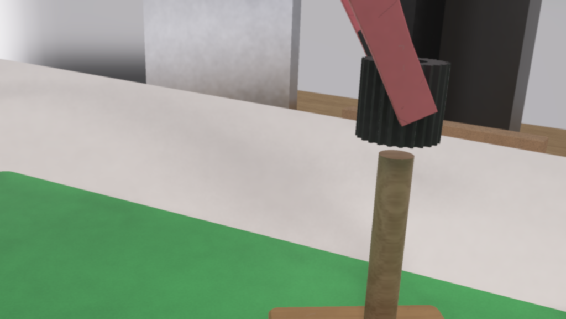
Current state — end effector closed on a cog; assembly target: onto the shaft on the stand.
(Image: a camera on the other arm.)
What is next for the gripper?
It's lined up and straight, so slide it straight on.

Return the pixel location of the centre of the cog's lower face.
(397, 137)

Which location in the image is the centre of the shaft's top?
(396, 154)

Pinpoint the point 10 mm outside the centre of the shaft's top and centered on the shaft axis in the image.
(399, 121)

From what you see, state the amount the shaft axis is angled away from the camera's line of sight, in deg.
75°

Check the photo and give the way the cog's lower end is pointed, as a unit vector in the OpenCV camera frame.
[-0.04, 0.96, 0.29]

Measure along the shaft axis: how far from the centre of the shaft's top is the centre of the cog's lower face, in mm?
5.3 mm

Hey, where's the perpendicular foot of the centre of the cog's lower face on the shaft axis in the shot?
(398, 137)

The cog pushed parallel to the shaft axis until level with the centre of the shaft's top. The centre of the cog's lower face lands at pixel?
(395, 154)

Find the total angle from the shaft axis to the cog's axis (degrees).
0°
